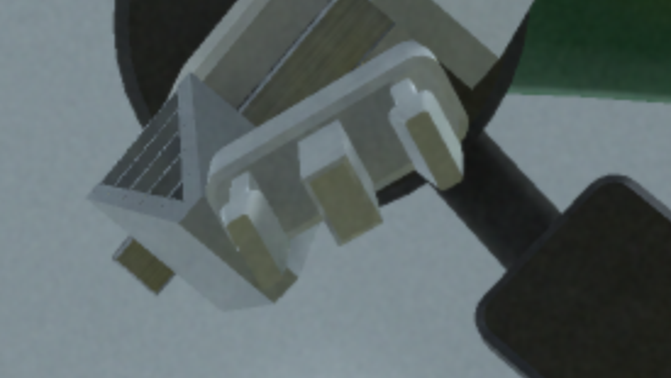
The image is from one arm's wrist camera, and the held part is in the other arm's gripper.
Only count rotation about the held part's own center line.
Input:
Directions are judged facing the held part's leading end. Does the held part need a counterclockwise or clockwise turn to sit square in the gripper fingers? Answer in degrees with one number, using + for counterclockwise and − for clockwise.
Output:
+19
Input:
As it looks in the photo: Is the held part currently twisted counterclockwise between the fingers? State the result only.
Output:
No
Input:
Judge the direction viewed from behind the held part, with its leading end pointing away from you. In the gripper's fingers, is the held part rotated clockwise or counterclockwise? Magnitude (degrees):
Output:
19° counterclockwise
